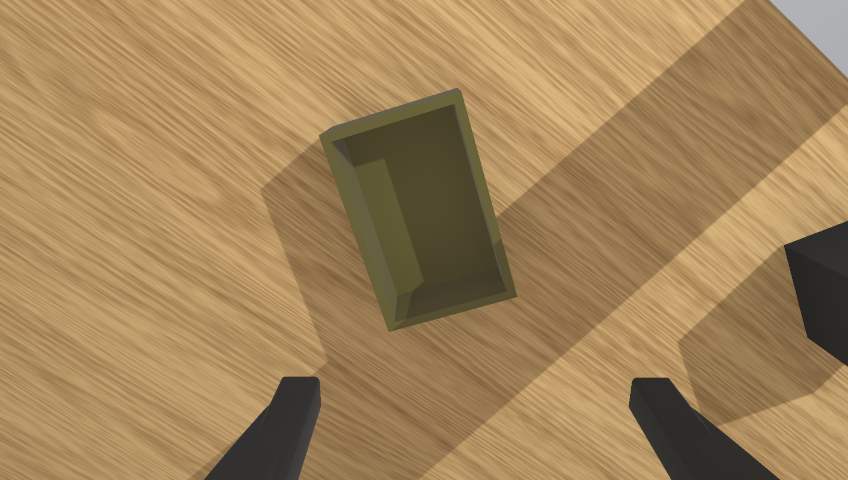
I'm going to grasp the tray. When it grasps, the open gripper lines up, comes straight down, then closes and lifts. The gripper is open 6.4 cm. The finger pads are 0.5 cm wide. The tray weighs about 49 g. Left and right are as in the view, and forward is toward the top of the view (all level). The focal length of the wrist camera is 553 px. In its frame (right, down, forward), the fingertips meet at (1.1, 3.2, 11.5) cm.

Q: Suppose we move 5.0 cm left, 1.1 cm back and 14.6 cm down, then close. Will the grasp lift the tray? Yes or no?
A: Yes

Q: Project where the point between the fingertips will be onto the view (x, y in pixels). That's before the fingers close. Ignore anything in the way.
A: (341, 234)
